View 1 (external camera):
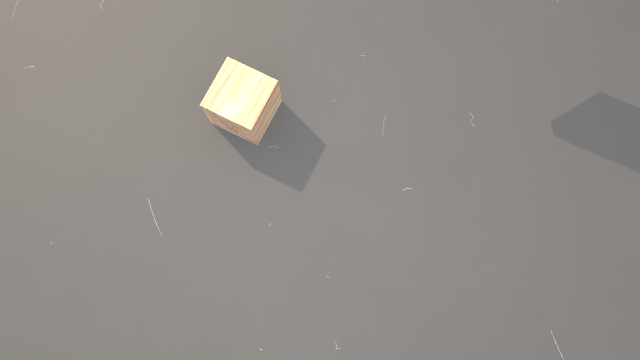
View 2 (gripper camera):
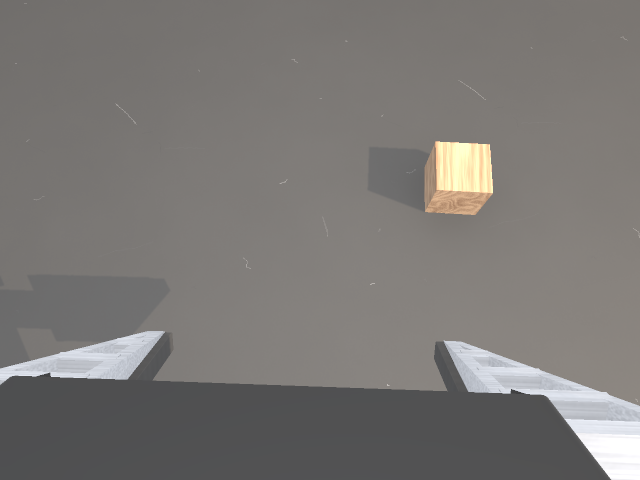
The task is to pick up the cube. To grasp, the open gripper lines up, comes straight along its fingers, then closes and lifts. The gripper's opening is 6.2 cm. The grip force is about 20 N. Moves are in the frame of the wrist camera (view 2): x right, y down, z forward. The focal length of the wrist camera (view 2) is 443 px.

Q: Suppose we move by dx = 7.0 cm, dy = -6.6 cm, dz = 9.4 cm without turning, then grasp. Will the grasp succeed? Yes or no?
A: Yes

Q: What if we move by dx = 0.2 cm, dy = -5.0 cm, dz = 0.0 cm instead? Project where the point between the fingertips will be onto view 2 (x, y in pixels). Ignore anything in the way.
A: (309, 135)

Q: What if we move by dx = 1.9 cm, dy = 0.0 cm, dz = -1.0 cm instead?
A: (391, 355)

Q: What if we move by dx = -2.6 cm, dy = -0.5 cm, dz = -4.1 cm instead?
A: (111, 376)

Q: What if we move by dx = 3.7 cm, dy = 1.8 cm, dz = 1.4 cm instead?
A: (443, 399)
